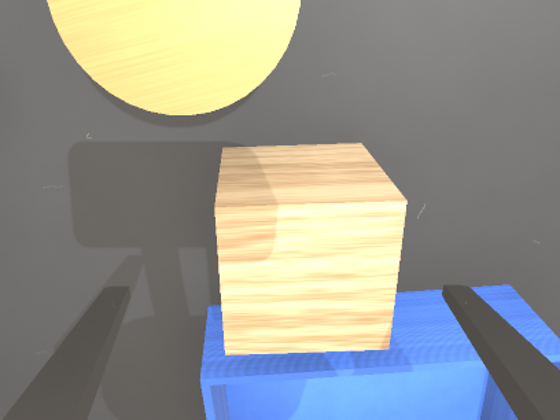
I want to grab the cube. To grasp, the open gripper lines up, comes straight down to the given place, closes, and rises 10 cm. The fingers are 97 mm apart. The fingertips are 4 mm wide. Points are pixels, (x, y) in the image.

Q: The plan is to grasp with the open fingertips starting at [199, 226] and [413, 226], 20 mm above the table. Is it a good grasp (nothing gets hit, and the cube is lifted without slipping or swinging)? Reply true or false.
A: true
